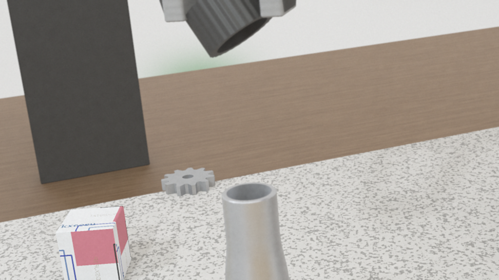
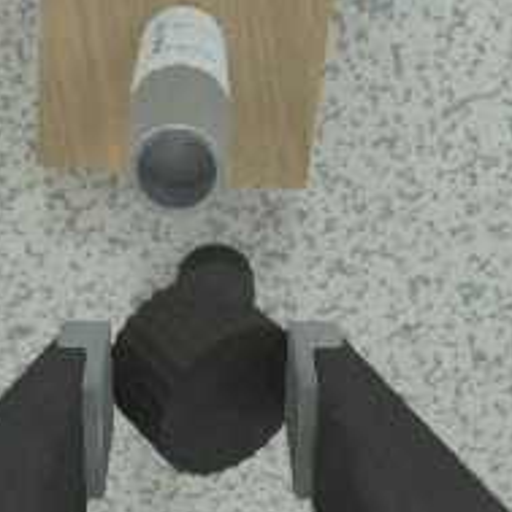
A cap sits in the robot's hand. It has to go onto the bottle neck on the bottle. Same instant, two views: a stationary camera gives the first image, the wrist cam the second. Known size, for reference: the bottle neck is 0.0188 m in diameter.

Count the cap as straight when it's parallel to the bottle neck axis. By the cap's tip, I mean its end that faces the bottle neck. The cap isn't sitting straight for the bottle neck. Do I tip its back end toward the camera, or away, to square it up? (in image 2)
Toward
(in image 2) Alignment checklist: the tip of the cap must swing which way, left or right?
right
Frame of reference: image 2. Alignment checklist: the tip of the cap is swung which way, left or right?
left
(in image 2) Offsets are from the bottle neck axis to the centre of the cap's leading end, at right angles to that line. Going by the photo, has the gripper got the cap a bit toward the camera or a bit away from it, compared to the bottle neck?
A bit away from the camera, 10 mm.
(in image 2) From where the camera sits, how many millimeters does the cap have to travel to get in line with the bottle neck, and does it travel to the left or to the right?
1 mm, to the left
